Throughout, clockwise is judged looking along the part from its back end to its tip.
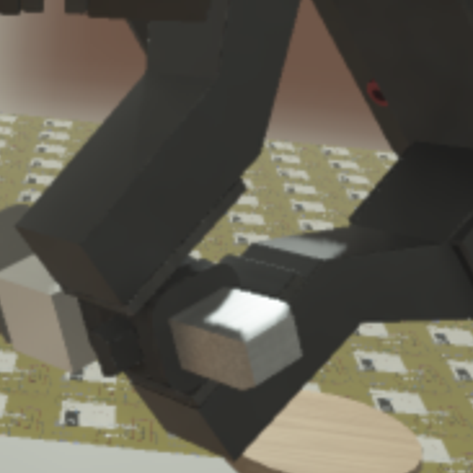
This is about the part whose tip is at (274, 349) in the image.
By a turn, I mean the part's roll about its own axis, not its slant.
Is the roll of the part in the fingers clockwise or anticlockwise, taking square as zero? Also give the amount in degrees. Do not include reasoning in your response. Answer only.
20° anticlockwise
